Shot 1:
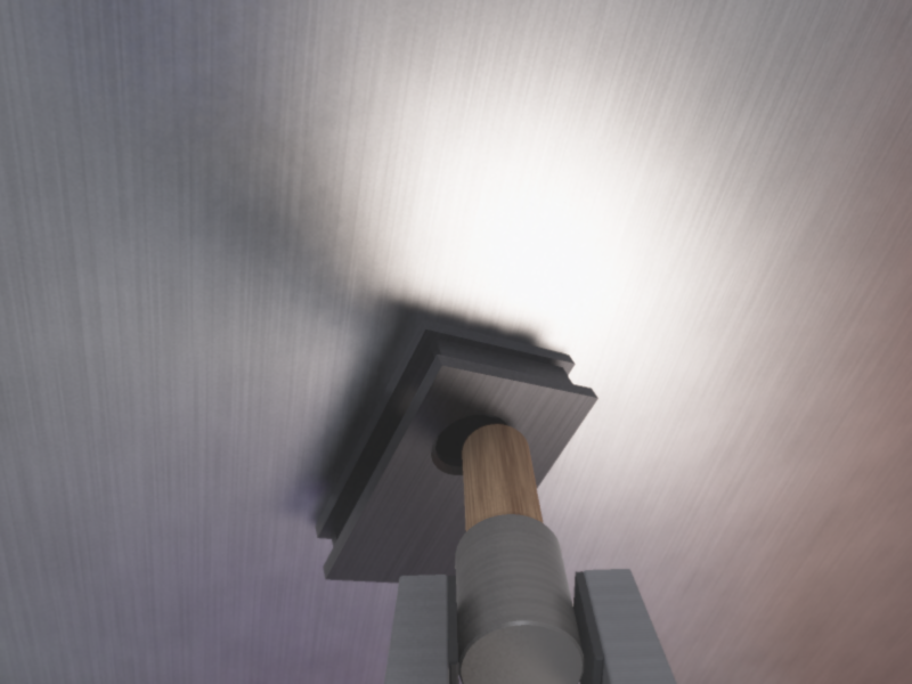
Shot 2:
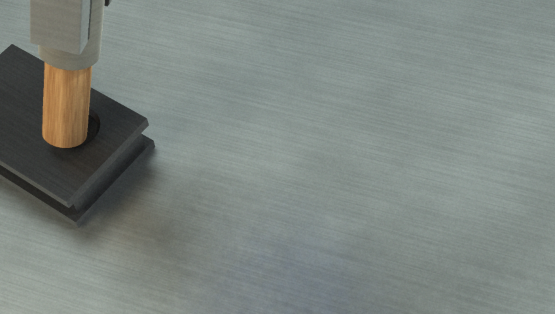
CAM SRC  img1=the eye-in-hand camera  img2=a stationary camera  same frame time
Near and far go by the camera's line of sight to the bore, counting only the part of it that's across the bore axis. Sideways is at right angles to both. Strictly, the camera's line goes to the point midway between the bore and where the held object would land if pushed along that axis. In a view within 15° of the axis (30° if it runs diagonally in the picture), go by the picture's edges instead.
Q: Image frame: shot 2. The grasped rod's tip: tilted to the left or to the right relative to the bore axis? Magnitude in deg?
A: 19.1° left
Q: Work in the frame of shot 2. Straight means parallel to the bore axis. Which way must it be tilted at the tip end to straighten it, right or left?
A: right
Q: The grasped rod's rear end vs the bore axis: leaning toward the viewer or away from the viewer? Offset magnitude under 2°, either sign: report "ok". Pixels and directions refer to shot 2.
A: Away
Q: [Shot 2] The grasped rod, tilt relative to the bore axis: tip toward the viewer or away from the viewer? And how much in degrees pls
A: 6.0° toward
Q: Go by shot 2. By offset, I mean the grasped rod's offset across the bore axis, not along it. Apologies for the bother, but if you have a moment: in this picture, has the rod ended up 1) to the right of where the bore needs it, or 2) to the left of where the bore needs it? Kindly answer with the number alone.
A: 2
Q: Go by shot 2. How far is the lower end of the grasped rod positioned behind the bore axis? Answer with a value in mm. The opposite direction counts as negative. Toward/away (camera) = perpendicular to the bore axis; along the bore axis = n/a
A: -4.1
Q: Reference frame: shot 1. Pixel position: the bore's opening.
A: [471, 445]
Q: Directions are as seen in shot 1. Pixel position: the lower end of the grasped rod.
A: [495, 453]
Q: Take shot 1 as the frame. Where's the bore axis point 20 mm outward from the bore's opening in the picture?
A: [495, 501]
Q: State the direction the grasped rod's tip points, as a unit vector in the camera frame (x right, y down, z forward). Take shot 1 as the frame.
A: [-0.02, -0.43, 0.90]
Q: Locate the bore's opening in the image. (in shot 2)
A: [73, 127]
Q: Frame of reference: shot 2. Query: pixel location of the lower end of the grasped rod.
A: [64, 133]
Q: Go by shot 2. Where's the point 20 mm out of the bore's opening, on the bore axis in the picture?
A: [61, 96]
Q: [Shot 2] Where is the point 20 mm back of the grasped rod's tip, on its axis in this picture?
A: [66, 94]
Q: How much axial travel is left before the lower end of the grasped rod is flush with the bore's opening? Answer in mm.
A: 3.2 mm
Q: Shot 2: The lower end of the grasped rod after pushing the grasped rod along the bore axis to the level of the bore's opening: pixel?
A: [66, 138]
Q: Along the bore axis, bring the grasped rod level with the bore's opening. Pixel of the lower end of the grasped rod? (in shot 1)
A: [491, 444]
